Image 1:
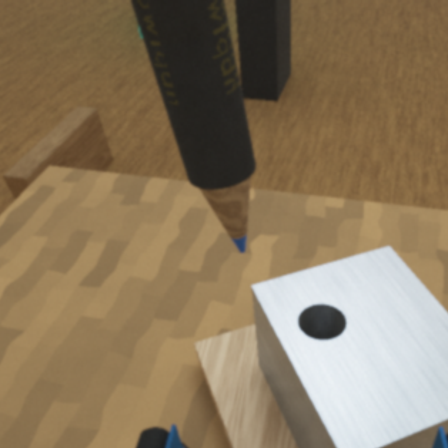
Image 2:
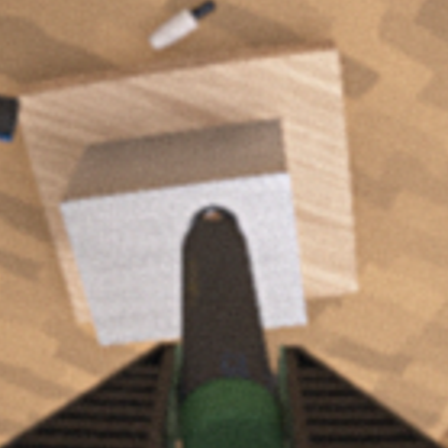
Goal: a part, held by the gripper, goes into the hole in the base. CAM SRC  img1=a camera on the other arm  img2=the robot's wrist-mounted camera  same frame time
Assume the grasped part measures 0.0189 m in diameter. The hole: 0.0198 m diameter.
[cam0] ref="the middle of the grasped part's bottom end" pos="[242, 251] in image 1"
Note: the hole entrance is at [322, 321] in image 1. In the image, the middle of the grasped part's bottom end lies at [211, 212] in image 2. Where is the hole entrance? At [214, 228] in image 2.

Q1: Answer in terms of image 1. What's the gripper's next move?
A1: Swing the part's back end 7° right, pivoting on its leading end. Shift the part 27.9 mm right and 6.5 mm away from the camera. Then slide it straight in.
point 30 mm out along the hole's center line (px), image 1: [327, 264]
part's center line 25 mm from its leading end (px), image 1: [224, 178]
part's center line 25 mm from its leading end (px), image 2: [214, 245]
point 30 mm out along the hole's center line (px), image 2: [212, 271]
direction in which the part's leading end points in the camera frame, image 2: [-0.04, -0.42, 0.91]
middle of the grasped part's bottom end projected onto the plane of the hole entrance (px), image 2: [215, 158]
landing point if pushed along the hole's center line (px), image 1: [251, 334]
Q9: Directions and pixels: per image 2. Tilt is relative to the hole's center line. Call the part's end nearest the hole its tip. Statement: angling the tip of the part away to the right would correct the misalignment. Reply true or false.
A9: true
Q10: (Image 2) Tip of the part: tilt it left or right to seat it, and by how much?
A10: Right by 3°
